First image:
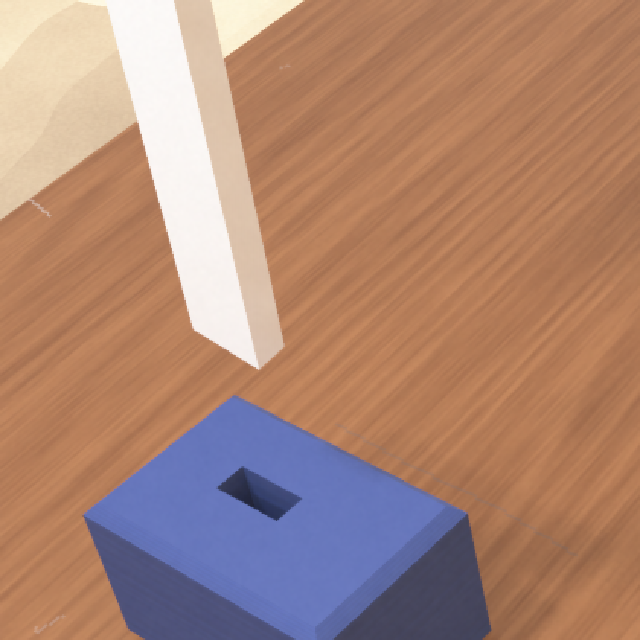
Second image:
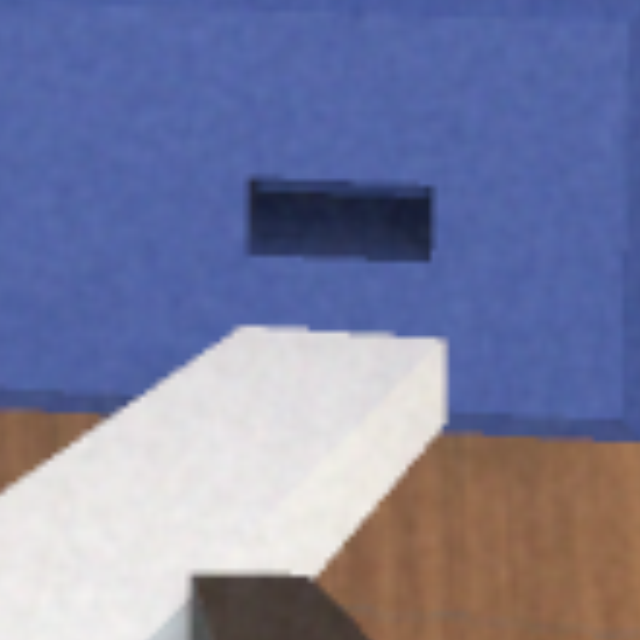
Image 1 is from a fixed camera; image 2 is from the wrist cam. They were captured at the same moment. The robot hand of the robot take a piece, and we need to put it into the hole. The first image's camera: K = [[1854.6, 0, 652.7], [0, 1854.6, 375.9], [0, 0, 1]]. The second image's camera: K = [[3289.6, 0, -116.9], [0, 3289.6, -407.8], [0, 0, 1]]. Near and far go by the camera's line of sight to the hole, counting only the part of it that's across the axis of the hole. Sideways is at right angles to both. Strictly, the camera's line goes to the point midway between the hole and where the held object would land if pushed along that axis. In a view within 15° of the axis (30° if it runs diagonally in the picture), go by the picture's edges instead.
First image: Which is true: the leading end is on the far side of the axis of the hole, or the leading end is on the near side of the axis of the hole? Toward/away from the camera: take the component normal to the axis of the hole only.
far side
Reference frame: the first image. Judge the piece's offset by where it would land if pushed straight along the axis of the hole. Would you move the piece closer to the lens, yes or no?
Yes
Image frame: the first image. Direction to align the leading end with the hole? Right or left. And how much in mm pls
left, 2.8 mm
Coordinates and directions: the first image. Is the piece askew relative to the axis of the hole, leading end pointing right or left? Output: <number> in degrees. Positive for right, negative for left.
-1.7
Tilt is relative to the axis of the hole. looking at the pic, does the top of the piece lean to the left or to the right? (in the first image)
right
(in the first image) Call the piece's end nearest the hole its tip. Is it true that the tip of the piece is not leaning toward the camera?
Yes
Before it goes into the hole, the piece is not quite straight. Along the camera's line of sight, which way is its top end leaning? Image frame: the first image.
Toward the camera
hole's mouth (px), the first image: (259, 493)
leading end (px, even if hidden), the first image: (239, 341)
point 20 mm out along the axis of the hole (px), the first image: (220, 366)
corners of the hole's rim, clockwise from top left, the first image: (216, 487), (242, 466), (302, 498), (276, 521)
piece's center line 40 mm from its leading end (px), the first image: (174, 68)
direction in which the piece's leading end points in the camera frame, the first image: [-0.01, 0.64, 0.77]
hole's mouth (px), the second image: (339, 220)
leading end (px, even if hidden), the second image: (344, 373)
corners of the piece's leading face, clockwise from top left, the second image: (258, 338), (432, 350), (432, 408), (257, 395)
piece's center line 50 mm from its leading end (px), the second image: (102, 588)
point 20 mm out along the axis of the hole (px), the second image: (335, 295)
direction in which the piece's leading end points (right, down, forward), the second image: [0.30, 0.07, 0.95]
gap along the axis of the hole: 20.7 mm
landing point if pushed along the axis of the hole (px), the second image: (348, 286)
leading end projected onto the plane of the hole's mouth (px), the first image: (277, 473)
